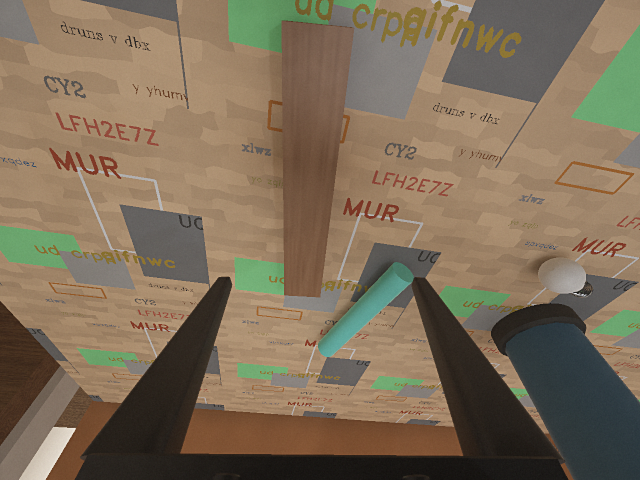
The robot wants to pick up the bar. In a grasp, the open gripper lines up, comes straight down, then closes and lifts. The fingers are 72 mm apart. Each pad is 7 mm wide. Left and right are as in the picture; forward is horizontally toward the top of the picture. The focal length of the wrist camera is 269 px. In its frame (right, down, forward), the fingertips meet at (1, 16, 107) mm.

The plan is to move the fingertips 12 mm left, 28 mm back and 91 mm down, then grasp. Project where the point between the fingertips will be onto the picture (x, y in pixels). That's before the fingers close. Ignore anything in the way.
(305, 212)

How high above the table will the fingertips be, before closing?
21 mm

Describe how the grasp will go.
The fingers miss it, and close on air.

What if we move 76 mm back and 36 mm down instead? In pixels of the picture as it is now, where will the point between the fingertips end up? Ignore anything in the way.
(321, 315)

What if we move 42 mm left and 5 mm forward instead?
(212, 271)
